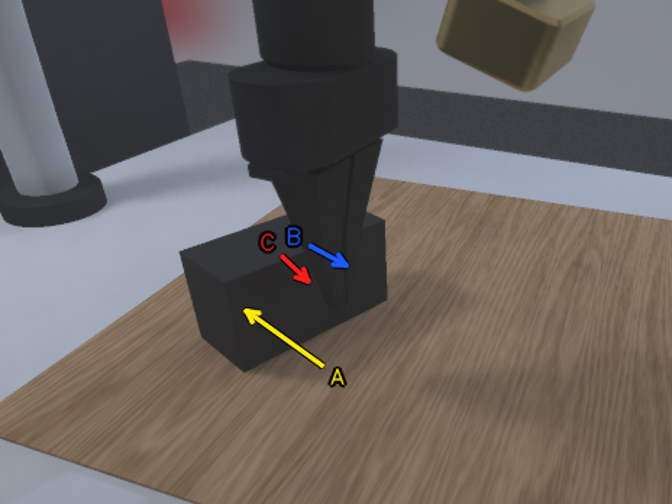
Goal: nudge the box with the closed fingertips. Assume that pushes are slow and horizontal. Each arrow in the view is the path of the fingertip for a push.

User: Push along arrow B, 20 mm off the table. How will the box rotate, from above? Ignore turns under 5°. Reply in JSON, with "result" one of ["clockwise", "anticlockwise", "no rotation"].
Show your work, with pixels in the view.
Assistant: The push goes from (310, 245) to (345, 265).
In the view, it goes mostly right.
The center of mass is at (293, 278). Projected to the push's height, it's at (295, 293).
The push's line passes above the center of mass.
Pushing right, above the center of mass, turns it clockwise.
Answer: {"result": "clockwise"}
